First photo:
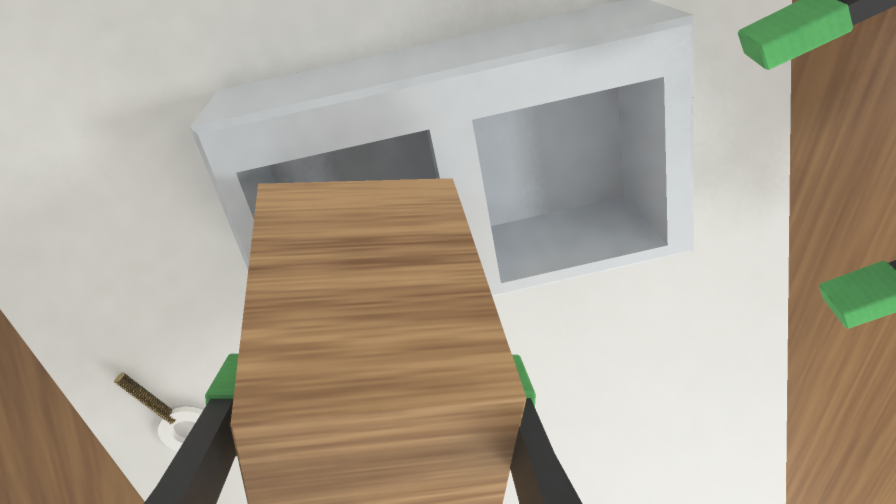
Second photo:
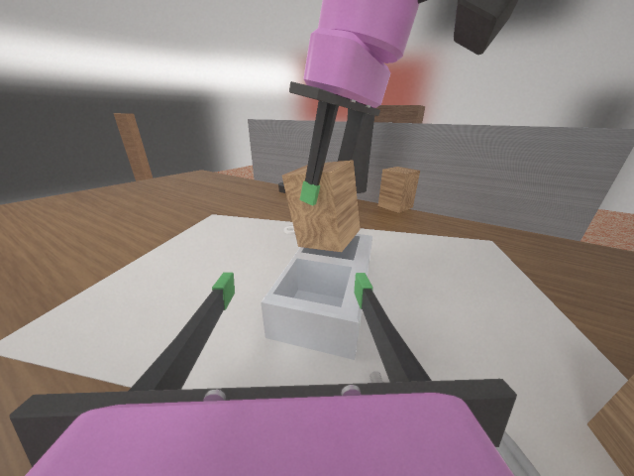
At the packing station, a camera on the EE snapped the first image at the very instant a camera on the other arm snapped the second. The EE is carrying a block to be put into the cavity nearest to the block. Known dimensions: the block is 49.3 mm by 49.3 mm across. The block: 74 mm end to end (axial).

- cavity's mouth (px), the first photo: x=358, y=236
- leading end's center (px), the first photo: x=359, y=255
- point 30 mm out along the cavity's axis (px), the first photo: x=357, y=292
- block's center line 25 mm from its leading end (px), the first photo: x=365, y=317
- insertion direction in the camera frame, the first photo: [-0.12, -0.48, 0.87]
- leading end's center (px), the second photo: x=330, y=238
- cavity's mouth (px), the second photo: x=332, y=243
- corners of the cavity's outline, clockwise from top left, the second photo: x=315, y=230, x=360, y=236, x=353, y=260, x=300, y=252
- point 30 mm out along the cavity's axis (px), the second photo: x=333, y=217
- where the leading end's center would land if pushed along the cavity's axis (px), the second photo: x=329, y=243
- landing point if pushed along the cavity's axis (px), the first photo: x=359, y=245
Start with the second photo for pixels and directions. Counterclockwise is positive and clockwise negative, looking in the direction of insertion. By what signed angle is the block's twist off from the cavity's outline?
-14°
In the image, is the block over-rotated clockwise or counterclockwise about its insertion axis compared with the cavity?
clockwise
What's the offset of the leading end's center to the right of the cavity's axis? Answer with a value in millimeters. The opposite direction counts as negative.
-3
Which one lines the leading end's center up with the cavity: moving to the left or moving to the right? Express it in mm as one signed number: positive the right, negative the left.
3
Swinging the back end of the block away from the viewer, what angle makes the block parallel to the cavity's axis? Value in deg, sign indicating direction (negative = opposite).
-1
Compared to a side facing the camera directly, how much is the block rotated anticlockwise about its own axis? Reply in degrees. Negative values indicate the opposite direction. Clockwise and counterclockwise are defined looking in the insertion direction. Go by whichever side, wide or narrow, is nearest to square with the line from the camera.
-31
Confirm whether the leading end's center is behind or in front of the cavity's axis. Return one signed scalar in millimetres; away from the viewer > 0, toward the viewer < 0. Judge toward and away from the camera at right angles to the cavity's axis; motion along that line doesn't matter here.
1
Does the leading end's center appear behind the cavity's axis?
yes
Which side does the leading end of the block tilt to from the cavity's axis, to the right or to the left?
right
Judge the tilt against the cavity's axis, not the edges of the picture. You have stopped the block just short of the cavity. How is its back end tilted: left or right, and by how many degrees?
Left, 10°
